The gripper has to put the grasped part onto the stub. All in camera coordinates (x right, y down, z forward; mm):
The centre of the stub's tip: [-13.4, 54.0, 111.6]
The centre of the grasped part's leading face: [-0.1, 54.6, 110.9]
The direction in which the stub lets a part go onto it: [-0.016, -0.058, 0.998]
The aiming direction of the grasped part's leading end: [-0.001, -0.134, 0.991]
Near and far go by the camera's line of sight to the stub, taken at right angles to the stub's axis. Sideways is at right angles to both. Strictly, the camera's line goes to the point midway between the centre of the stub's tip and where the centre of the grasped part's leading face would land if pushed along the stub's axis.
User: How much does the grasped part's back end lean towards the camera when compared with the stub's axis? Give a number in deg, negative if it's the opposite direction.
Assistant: -4
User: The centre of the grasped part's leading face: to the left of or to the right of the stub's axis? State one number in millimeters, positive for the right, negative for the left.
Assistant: 13.3
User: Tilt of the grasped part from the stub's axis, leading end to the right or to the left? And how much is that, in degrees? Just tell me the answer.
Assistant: 0°
